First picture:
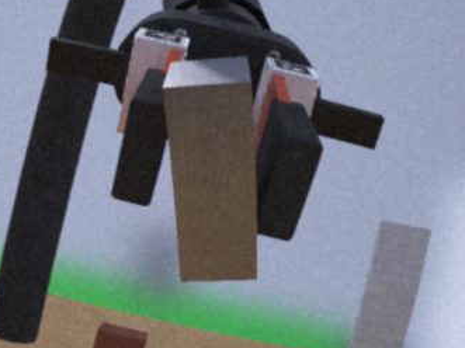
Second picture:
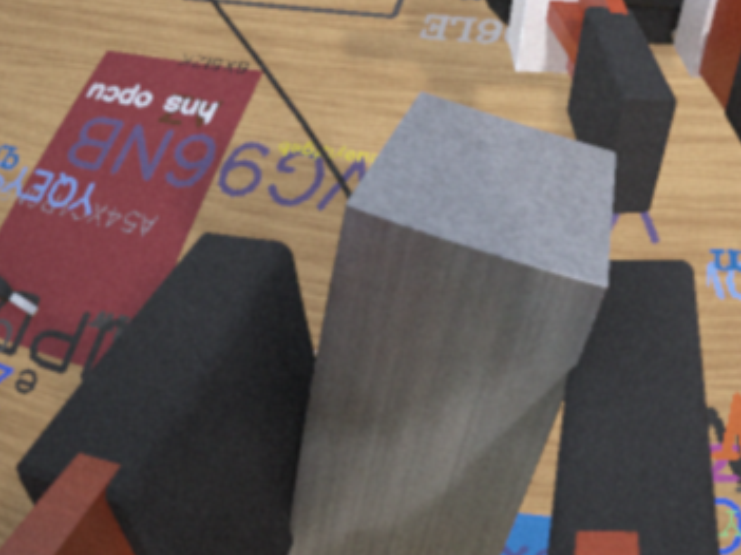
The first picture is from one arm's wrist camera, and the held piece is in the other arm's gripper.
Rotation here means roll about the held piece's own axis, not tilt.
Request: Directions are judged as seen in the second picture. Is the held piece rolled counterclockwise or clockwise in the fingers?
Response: Clockwise
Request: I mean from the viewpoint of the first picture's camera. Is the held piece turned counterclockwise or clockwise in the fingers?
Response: Counterclockwise
